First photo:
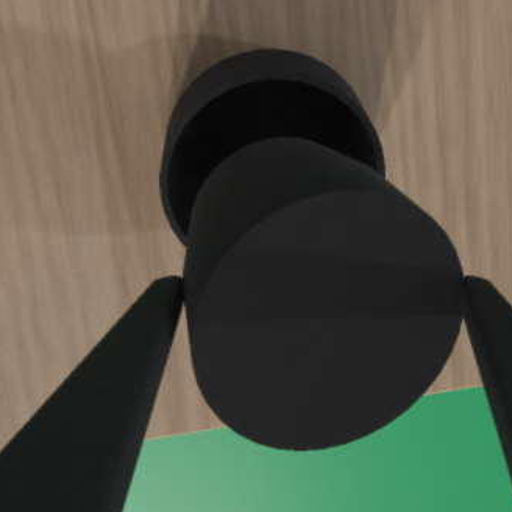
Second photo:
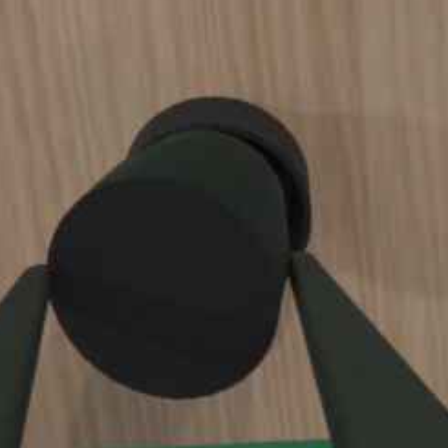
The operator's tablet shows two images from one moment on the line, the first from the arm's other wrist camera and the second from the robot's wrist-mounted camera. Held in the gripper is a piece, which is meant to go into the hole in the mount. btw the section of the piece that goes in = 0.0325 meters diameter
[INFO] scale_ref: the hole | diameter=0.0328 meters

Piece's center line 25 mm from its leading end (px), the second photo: (165, 279)
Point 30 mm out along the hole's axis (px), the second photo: (196, 316)
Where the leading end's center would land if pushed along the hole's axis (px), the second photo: (209, 192)
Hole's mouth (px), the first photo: (274, 180)
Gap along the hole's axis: 3.9 mm
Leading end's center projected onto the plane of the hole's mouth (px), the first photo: (275, 208)
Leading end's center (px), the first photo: (276, 219)
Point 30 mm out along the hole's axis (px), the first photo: (291, 283)
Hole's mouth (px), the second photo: (210, 217)
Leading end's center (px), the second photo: (208, 203)
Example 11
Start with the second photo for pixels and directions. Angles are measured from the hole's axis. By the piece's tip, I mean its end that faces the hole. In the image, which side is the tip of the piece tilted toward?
Right
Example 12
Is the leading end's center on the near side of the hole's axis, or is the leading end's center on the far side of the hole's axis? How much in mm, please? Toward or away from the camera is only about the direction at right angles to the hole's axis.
Near side, 4.7 mm
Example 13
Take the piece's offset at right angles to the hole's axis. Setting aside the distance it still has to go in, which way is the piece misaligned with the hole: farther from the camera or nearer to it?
Nearer
